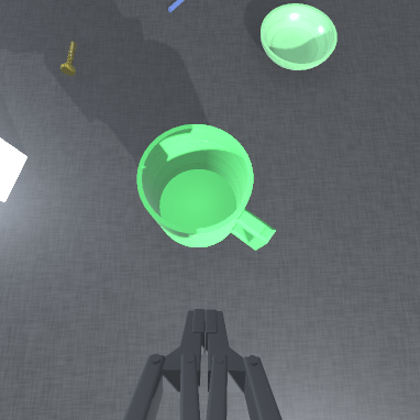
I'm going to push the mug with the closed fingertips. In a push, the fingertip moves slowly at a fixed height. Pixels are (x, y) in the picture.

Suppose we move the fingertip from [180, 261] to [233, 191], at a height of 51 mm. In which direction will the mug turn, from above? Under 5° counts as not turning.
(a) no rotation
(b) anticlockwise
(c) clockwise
b
